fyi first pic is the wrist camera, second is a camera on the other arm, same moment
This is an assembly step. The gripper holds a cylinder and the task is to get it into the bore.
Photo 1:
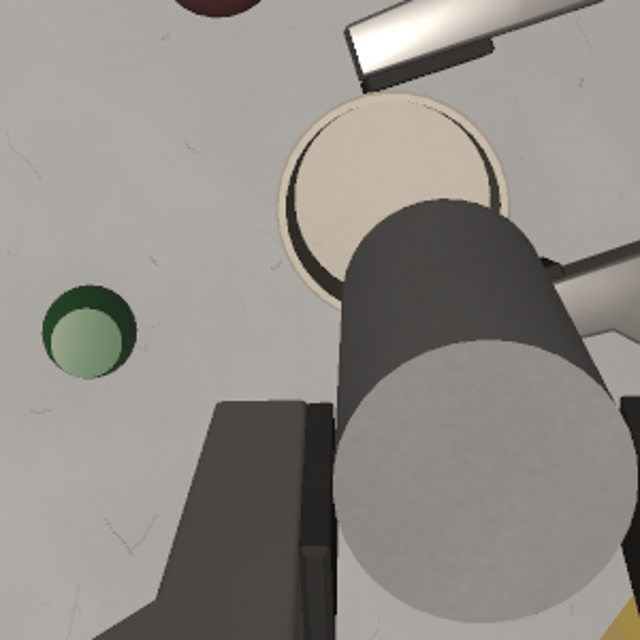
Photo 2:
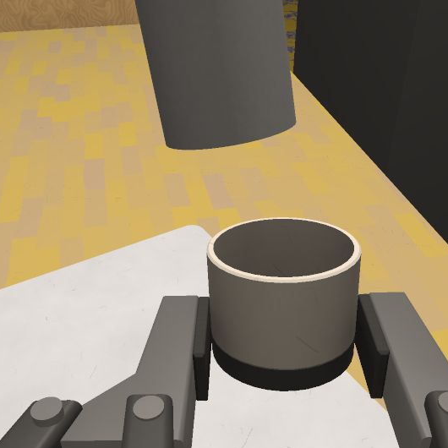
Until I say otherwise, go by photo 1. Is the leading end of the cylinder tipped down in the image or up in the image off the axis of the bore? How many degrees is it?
8° up
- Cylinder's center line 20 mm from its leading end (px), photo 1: (457, 357)

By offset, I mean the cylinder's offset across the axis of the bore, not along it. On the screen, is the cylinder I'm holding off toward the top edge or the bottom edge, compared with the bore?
bottom

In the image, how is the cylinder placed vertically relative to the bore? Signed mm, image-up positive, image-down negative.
-8 mm
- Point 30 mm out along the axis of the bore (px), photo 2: (284, 85)
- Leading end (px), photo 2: (230, 131)
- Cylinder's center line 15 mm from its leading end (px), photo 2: (215, 40)

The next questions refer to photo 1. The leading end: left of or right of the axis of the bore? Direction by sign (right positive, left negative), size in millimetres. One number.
6

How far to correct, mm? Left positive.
6 mm
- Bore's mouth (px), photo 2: (282, 244)
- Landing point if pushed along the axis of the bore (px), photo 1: (436, 272)
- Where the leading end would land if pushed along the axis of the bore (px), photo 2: (234, 251)
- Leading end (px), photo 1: (444, 299)

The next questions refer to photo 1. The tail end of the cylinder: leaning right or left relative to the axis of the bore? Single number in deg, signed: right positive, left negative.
1

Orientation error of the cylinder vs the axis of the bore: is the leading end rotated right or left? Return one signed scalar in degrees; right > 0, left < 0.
-1
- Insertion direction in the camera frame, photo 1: [0.02, -0.11, 0.99]
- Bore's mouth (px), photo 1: (393, 209)
